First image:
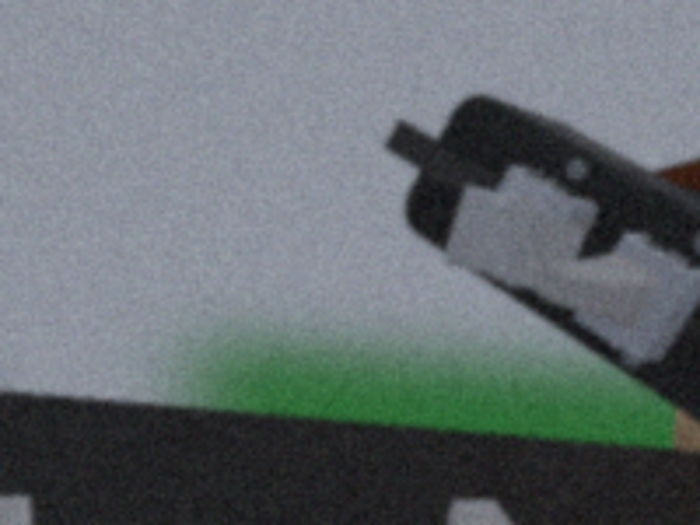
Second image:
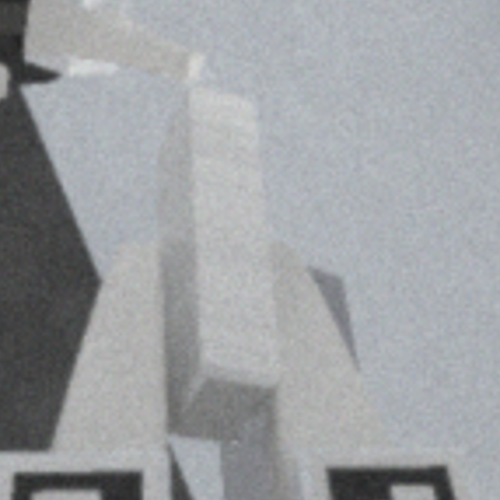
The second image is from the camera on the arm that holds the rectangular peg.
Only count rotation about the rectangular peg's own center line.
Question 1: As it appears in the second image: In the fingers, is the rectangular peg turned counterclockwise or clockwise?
clockwise
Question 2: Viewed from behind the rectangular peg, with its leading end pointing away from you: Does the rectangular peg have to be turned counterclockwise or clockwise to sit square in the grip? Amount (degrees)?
16 deg counterclockwise
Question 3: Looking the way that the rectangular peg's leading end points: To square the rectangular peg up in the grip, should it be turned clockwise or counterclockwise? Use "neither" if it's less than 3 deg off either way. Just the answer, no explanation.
counterclockwise
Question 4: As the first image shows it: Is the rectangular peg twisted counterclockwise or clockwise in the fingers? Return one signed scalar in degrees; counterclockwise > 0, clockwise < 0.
16
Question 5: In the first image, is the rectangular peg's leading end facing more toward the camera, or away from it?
toward
